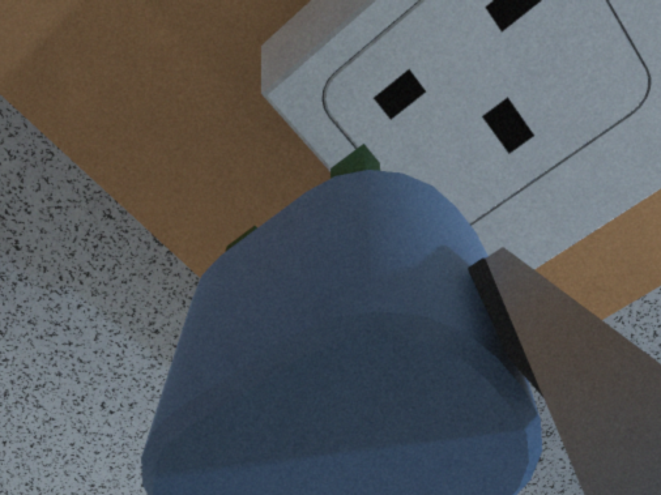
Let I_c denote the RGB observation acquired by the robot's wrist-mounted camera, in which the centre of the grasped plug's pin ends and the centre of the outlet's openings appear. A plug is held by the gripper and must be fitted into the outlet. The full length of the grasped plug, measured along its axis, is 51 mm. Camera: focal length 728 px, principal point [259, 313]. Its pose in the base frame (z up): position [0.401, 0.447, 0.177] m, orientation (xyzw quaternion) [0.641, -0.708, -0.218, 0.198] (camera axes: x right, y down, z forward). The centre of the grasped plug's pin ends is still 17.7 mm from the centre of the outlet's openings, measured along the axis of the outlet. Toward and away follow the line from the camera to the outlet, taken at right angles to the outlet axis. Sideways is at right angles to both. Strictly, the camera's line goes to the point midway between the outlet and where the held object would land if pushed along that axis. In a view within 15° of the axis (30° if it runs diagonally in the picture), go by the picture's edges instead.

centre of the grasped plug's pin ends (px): [336, 246]
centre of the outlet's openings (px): [485, 93]
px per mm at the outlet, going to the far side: 5.5
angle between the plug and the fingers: 6 deg
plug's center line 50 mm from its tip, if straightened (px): [377, 471]
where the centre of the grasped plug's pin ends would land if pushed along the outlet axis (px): [328, 199]

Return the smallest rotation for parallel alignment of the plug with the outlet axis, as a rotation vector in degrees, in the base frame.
[6, 0, 0]

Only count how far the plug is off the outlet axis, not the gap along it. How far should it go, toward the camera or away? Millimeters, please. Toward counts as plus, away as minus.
+5 mm

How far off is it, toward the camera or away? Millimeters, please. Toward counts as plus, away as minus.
-5 mm

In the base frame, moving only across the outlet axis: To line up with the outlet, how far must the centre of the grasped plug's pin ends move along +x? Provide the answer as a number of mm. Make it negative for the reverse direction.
+17

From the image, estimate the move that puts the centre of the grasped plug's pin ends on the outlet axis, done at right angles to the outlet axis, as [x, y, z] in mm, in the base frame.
[16.9, -27.4, 0.0]

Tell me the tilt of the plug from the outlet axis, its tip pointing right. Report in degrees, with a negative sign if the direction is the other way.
+5

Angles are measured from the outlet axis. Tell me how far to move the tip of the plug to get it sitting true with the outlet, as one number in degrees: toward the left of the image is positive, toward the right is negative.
5°

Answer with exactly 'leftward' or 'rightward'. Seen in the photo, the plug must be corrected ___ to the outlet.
rightward

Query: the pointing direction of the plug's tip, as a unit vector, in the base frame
[-0.01, -0.10, -1.00]
